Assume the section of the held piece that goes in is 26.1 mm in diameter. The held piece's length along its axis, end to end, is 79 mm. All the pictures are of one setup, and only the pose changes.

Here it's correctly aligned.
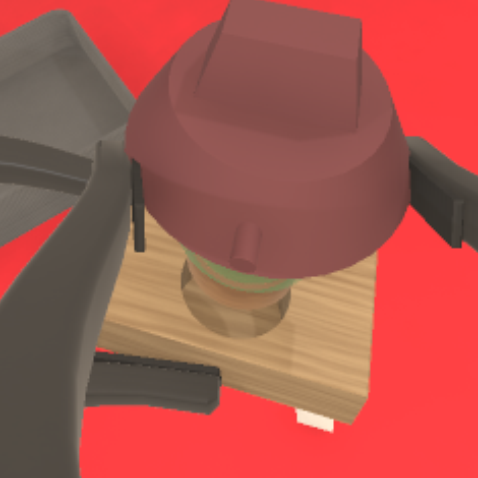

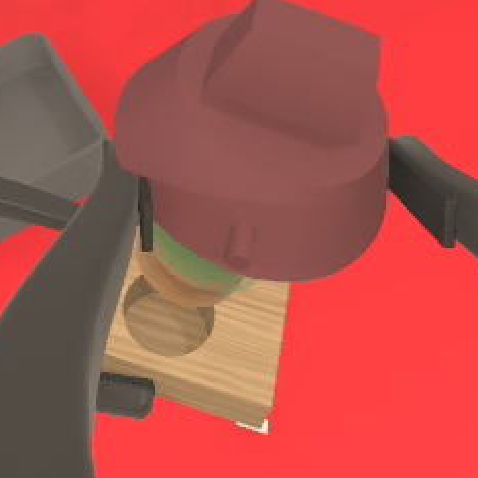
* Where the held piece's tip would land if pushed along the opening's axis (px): (169, 347)
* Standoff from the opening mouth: 53.5 mm

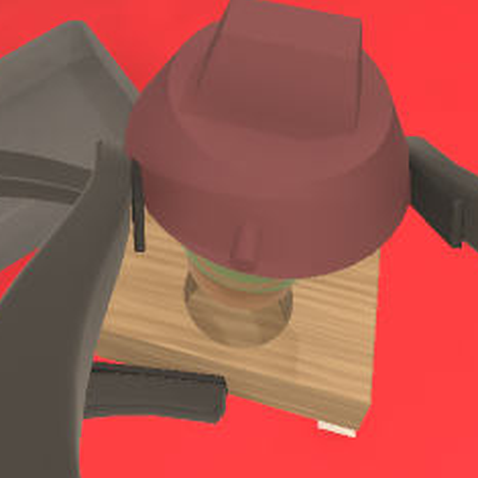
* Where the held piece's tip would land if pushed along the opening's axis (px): (236, 292)
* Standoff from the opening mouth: 16.9 mm
